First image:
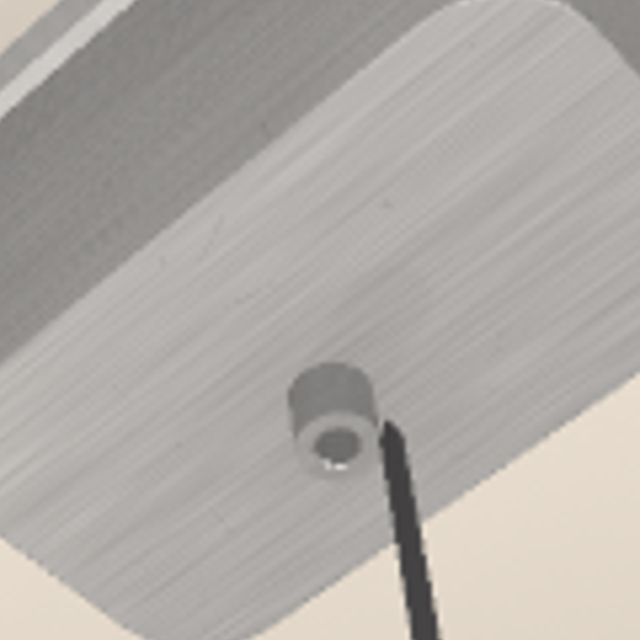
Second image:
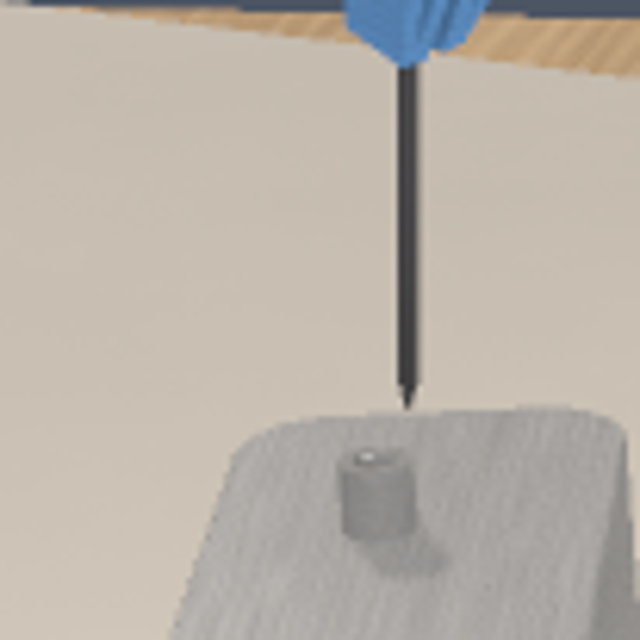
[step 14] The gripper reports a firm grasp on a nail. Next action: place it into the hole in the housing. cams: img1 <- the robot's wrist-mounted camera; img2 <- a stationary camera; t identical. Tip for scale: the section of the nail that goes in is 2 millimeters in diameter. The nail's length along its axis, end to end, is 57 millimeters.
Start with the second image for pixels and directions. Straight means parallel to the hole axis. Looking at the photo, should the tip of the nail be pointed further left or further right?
It should be pointed further right.
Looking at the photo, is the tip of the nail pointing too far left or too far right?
It's pointing too far left.
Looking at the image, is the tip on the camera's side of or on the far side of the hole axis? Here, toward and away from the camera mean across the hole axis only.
Camera's side
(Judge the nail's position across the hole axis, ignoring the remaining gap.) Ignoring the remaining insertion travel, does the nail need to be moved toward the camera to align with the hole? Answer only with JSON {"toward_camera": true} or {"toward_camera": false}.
{"toward_camera": false}
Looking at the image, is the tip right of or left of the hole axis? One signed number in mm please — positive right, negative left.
3.7
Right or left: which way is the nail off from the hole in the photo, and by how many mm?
Right, 3.7 mm
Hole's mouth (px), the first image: [338, 447]
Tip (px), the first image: [388, 420]
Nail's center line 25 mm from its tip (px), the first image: [421, 614]
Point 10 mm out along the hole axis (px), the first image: [349, 524]
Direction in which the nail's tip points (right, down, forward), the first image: [-0.03, -0.52, 0.86]
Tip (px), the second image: [408, 410]
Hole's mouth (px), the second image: [374, 460]
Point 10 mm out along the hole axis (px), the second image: [366, 365]
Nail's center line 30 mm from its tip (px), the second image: [407, 122]
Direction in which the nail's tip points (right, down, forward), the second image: [-0.04, 0.92, 0.40]
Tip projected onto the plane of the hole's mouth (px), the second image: [415, 488]
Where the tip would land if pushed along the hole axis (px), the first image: [377, 359]
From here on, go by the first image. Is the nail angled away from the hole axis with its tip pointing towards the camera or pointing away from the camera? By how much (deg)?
Away, 6°
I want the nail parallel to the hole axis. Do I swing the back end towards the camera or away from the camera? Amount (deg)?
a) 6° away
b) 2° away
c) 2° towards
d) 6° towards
a
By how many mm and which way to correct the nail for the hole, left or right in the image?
4.4 mm left
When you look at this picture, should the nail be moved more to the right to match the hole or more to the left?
left
